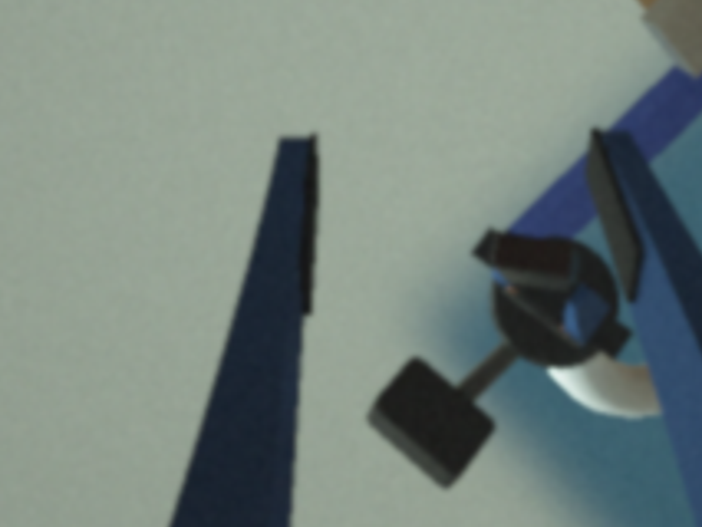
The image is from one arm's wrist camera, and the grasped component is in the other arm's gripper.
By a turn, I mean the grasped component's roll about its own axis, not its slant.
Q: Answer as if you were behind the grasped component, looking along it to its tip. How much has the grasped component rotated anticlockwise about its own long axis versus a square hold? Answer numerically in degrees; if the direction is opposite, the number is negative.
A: -27.6
